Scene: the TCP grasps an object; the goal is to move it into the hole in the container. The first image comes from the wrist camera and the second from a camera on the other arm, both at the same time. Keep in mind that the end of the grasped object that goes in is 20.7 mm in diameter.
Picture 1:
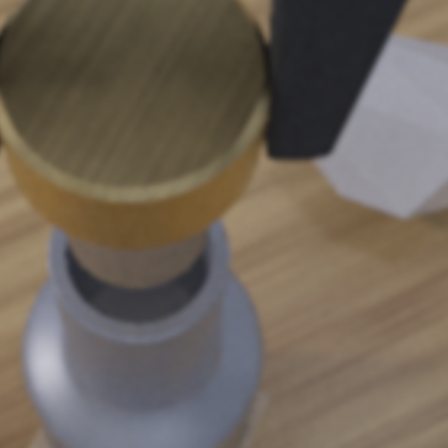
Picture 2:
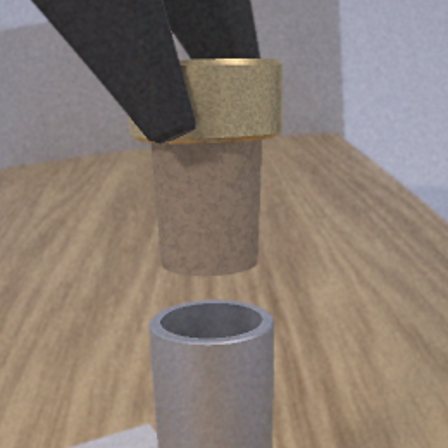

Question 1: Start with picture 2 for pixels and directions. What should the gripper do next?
It's lined up and straight, so guide it straight in.
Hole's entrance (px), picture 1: (138, 251)
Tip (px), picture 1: (137, 217)
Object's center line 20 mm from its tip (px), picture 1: (134, 151)
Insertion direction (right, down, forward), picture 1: [0.00, 0.50, 0.87]
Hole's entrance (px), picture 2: (211, 319)
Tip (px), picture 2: (209, 262)
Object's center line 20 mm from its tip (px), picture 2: (207, 163)
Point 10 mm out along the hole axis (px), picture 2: (210, 272)
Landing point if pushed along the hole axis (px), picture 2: (211, 319)
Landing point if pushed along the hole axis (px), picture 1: (138, 251)
